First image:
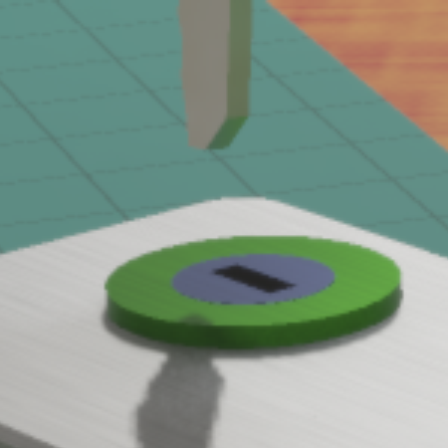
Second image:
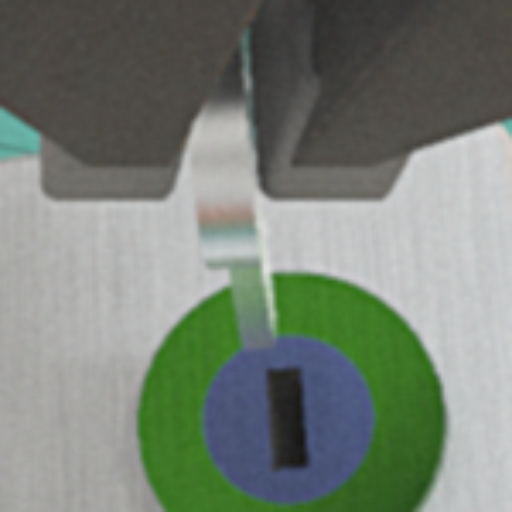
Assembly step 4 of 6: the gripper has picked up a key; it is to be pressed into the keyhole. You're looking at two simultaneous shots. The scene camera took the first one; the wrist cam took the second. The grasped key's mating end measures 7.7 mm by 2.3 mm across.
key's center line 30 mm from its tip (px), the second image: (230, 150)
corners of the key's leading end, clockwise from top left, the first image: (188, 146), (211, 144), (227, 148), (205, 150)
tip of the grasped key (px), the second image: (258, 314)
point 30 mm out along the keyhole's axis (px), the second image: (207, 307)
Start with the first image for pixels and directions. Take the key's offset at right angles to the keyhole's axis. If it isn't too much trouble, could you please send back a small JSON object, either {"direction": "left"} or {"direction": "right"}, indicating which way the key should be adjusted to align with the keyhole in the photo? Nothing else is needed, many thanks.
{"direction": "right"}
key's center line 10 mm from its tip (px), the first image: (212, 24)
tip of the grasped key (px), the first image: (208, 147)
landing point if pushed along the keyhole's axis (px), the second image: (282, 351)
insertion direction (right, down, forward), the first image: [0.04, 0.89, 0.46]
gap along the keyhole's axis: 10 mm
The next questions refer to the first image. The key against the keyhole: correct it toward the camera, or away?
toward the camera
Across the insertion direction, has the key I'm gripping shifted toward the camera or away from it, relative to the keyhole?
It has shifted away from the camera.
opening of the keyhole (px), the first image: (253, 279)
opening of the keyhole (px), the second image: (287, 418)
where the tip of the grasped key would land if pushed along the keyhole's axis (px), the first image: (213, 264)
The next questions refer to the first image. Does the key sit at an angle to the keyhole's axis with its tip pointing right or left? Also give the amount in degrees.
left, 4.4°
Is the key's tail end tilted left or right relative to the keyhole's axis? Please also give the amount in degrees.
right, 4.4°
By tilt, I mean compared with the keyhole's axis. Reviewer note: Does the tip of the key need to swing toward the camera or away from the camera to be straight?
The tip needs to swing 6.9° away from the camera.
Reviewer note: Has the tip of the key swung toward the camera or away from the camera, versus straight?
The tip has swung 6.9° toward the camera.
